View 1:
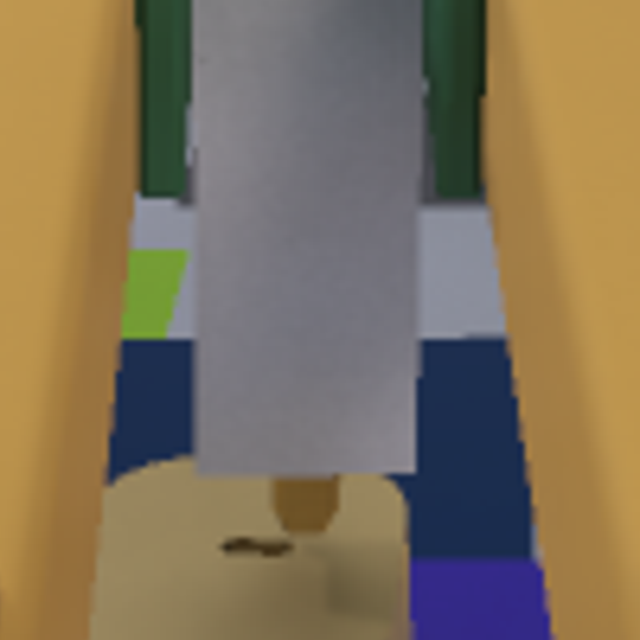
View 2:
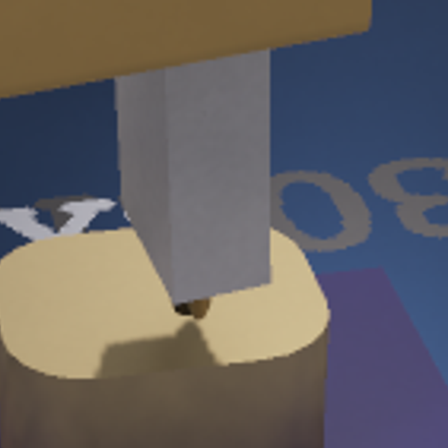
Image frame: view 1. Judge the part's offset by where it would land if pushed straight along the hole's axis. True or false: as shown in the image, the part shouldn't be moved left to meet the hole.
False
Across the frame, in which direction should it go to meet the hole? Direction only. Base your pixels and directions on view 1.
left
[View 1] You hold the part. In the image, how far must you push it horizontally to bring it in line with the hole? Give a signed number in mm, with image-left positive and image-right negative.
+2.8 mm
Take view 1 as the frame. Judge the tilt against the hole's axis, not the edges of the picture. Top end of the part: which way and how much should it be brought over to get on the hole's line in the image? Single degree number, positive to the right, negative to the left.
-3°
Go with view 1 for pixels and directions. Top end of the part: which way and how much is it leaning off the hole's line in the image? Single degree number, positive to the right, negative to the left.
3°
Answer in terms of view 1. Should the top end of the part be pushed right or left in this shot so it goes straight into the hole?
Left.
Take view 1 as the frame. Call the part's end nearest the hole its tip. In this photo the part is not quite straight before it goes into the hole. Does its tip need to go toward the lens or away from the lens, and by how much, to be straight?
Toward the lens, 3°
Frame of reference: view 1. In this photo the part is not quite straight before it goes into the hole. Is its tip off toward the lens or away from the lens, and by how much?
Away from the lens, 3°
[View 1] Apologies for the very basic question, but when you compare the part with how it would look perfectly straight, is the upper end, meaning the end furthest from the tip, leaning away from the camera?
No
